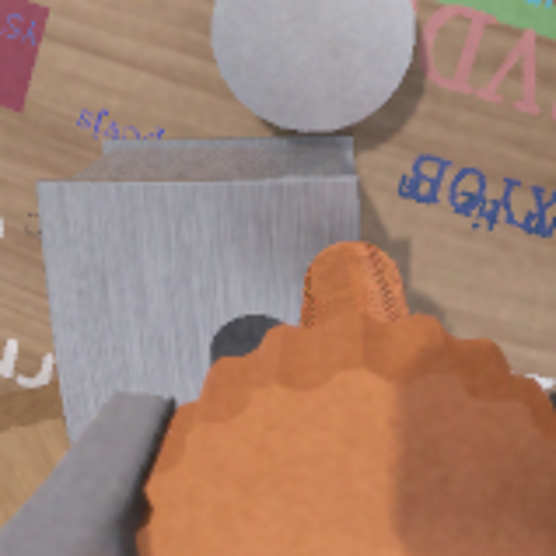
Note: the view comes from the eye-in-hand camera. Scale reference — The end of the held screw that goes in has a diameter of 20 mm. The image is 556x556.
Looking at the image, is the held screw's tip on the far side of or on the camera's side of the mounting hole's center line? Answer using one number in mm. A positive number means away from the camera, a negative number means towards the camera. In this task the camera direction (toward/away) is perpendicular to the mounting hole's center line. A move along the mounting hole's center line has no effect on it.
-19.0
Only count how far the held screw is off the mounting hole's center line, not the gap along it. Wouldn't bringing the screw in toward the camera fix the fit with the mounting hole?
No
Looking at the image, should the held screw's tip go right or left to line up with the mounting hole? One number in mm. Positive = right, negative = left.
-17.6
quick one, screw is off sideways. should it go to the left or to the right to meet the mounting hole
to the left
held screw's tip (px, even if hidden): [352, 284]
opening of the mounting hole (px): [258, 359]
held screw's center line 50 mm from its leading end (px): [359, 399]
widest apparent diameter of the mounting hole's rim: 99 px
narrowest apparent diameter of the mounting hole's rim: 86 px
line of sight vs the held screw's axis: 20°
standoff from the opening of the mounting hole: 0.2 mm
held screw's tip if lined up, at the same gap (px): [258, 359]
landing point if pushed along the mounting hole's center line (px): [352, 284]
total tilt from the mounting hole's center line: 0°
